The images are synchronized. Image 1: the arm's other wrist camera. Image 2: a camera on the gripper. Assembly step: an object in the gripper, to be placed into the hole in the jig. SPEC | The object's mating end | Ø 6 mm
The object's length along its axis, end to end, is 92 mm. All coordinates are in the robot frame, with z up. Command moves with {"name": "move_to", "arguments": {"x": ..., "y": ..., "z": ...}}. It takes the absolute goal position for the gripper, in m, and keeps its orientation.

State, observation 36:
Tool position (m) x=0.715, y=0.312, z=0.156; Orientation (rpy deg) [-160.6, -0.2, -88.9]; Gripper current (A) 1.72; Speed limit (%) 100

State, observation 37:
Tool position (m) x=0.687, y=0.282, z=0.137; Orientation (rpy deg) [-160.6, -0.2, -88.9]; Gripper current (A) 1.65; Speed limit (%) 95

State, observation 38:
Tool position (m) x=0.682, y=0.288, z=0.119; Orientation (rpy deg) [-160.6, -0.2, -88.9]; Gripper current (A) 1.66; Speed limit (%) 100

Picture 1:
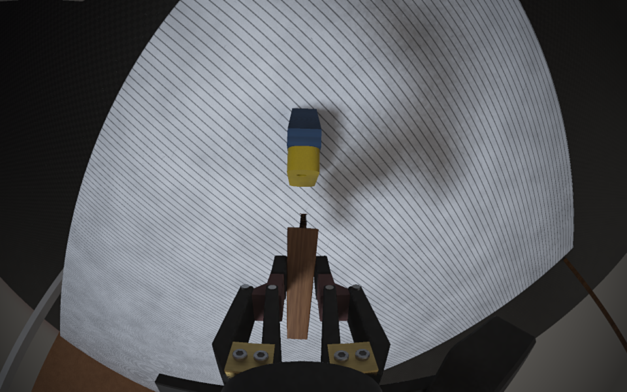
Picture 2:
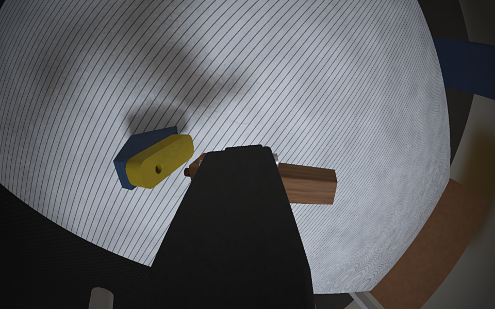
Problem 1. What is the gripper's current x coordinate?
0.682 m
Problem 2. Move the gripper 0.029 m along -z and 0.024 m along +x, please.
{"name": "move_to", "arguments": {"x": 0.706, "y": 0.288, "z": 0.090}}
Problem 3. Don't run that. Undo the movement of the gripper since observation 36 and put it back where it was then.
{"name": "move_to", "arguments": {"x": 0.715, "y": 0.312, "z": 0.156}}
